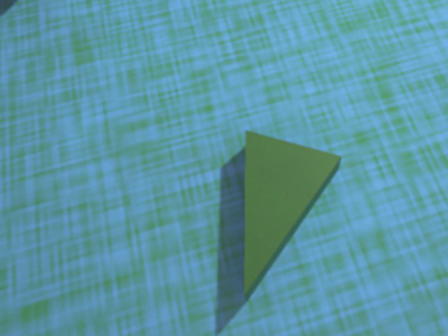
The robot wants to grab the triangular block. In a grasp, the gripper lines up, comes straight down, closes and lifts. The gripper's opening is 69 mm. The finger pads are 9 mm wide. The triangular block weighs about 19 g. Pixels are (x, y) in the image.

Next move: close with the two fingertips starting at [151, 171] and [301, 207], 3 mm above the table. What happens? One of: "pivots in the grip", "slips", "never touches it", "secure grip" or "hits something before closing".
hits something before closing
